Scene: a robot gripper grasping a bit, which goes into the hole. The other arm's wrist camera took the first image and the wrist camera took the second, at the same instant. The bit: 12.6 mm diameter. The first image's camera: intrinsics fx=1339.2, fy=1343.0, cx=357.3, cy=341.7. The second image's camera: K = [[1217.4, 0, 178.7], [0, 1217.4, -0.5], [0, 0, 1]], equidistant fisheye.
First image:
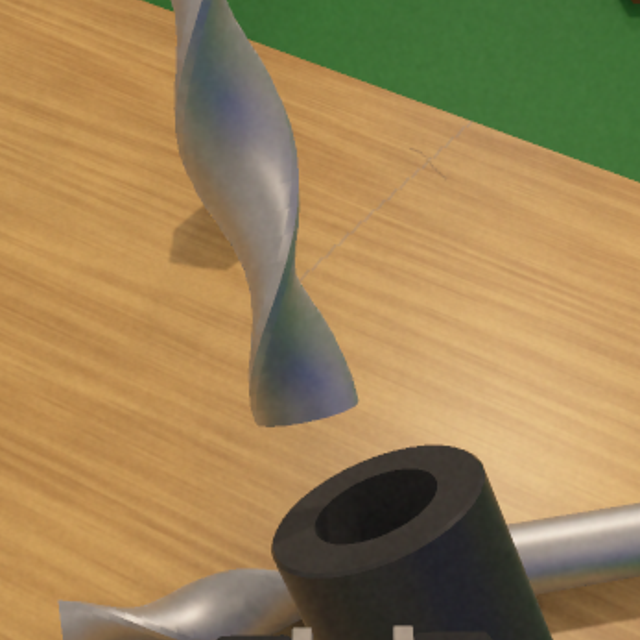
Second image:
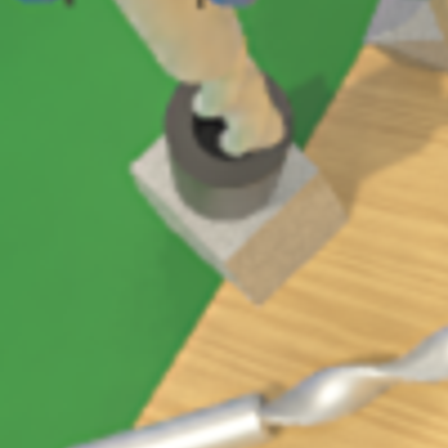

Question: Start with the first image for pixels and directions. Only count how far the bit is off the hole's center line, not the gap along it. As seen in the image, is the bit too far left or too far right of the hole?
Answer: Too far left
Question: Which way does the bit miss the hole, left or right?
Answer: left
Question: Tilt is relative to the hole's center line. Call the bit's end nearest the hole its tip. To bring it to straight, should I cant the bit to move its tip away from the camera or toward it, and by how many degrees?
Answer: Tip toward the camera, 3°
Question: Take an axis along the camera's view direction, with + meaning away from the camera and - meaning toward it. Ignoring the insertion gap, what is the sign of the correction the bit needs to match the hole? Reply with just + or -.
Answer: -
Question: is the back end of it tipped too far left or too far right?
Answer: right
